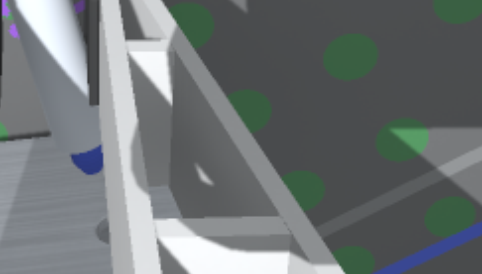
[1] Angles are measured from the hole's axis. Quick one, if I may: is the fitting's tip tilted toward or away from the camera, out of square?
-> Toward
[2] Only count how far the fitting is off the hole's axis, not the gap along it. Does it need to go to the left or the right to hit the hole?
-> right
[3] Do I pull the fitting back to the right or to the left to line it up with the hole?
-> right
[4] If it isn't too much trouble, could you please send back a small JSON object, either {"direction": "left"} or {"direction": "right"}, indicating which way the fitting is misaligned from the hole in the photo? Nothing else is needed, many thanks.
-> {"direction": "left"}
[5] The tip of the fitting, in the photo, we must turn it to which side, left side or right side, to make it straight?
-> left
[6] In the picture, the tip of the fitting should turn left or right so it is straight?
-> left
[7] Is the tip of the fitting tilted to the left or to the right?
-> The tip is tilted to the right.
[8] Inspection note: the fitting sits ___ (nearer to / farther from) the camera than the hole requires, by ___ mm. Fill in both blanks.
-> Farther from, 2.3 mm
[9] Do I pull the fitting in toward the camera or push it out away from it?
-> Pull it in toward the camera, 2.3 mm.
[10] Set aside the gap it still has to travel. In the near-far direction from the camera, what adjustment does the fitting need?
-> Move it nearer the camera.
